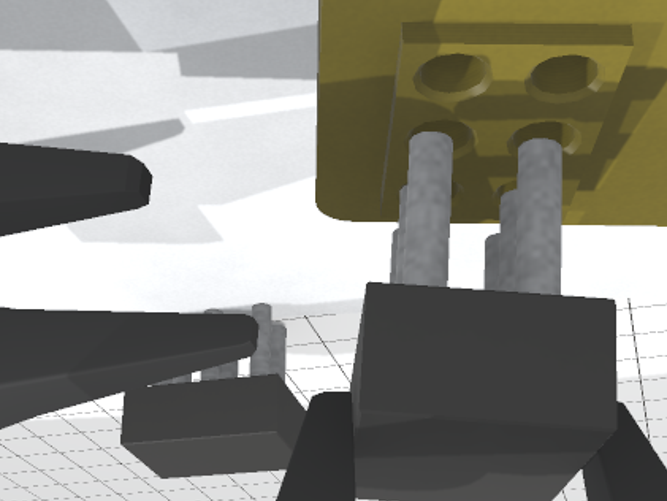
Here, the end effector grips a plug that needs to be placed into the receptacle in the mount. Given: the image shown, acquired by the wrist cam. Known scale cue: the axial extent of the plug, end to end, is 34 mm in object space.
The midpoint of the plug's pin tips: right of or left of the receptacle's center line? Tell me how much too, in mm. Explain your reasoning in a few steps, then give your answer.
Leading end at (470, 194), receptacle at (492, 141)
Gap along the axis ≈ 3.5 mm
Pushed straight in, it lands at (469, 170)
Its miss has a component of 24.5 px left
Scale that way ≈ 8.54 px/mm
Offset = 24.5 / 8.54 = 2.9 mm
Answer: 2.9 mm left
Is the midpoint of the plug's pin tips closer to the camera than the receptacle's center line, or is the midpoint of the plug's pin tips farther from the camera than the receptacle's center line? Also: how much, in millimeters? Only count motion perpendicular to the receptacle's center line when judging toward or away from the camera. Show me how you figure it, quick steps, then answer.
Leading end at (470, 194), receptacle at (492, 141)
Gap along the axis ≈ 3.5 mm
Pushed straight in, it lands at (469, 170)
Its miss has a component of 26.3 px farther from the camera
Scale that way ≈ 4.61 px/mm
Offset = 26.3 / 4.61 = 5.7 mm
Answer: 5.7 mm farther
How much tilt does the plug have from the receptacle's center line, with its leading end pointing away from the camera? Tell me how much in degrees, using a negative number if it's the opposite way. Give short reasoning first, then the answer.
Leading end at (470, 194)
30 mm back along its center line: (462, 434)
If it were straight, that would be at (480, 428)
The difference has a component of 6.3 px farther from the camera
At about 3.16 px/mm, that's 6.3 / 3.16 = 2.0 mm
Its tail end leans asin(2.0 / 30) = 4° that way, so its leading end points closer to the camera
Answer: -4
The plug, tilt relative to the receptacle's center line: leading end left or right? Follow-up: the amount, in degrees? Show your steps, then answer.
Leading end at (470, 194)
30 mm back along its center line: (462, 434)
If it were straight, that would be at (480, 428)
The difference has a component of 18.3 px left
At about 9.11 px/mm, that's 18.3 / 9.11 = 2.0 mm
Its tail end leans asin(2.0 / 30) = 4° that way, so its leading end points right
Answer: 4° right
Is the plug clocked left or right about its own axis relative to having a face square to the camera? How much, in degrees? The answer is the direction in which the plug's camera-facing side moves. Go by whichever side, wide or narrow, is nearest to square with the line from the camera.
7° right
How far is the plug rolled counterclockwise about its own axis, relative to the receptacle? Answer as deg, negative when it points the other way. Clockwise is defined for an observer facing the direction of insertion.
0
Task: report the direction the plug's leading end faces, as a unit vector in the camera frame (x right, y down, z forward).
[0.09, -0.94, 0.33]
